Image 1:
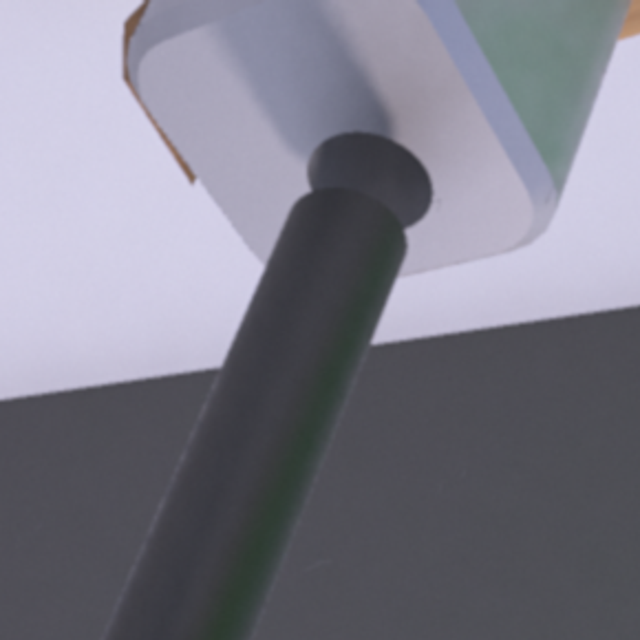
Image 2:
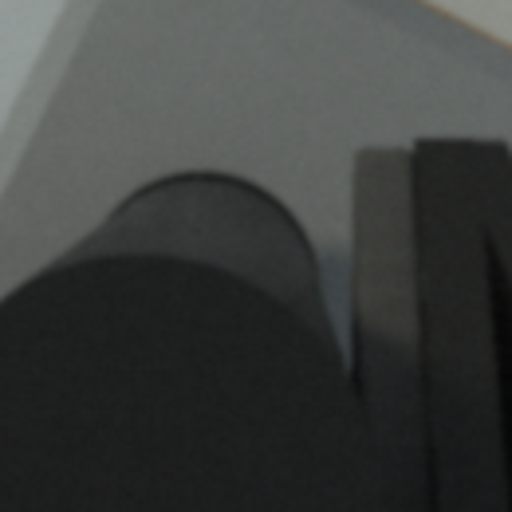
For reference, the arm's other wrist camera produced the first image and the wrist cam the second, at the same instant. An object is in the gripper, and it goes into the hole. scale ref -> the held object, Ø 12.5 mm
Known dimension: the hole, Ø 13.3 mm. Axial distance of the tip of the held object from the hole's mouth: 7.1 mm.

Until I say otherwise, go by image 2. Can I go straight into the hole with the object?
Yes. It's lined up and straight, so guide it straight in.
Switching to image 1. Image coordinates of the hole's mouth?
x=369, y=183
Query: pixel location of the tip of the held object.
x=346, y=235
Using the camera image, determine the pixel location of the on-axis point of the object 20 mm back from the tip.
x=282, y=389
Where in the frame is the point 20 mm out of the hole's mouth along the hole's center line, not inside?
x=306, y=333
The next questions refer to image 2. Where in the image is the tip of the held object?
x=200, y=300
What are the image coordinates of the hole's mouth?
x=201, y=293
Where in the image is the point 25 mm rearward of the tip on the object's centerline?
x=190, y=332
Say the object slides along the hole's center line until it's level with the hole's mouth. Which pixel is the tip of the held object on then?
x=202, y=293
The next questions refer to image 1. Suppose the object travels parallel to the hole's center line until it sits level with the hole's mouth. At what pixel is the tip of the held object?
x=368, y=183
